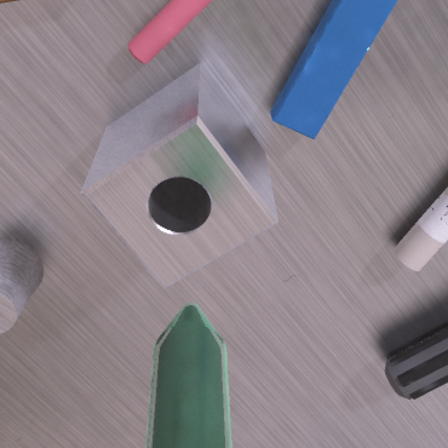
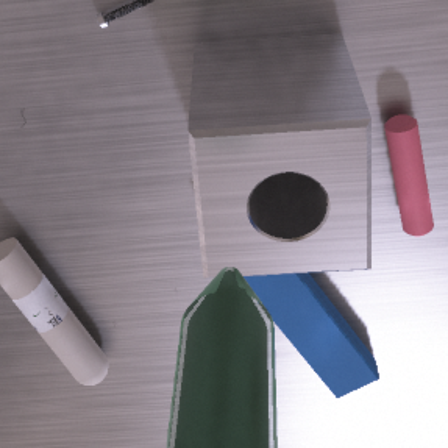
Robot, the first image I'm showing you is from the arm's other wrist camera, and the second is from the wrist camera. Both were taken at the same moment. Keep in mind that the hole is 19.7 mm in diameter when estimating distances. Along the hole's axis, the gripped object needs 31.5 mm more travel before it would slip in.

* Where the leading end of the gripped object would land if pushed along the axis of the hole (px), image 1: (193, 246)
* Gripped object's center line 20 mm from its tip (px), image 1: (190, 362)
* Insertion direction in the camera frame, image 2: [0.03, -0.42, 0.91]
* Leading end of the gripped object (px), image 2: (230, 275)
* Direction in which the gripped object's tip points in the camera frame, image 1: [0.01, -0.45, 0.89]
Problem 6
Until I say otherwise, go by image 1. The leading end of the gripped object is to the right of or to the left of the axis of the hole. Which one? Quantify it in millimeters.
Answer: Right, 5.2 mm
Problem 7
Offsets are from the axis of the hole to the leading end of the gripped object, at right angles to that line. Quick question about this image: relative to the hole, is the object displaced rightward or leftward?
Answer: It's displaced rightward.
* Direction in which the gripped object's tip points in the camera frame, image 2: [0.06, -0.42, 0.90]
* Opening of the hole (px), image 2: (288, 207)
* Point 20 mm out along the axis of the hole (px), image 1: (176, 240)
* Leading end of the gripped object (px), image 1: (190, 308)
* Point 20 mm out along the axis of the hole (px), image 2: (294, 257)
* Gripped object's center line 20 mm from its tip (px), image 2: (226, 341)
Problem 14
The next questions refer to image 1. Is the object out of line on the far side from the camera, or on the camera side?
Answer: On the far side from the camera, 14.4 mm.
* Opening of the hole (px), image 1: (179, 206)
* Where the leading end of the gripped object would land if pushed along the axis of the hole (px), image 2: (229, 194)
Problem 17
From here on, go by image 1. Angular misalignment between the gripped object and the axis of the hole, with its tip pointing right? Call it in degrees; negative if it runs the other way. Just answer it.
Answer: -1
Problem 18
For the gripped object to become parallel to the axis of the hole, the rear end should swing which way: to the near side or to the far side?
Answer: Near side
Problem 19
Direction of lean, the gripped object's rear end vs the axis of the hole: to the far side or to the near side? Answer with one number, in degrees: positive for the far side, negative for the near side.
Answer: +2
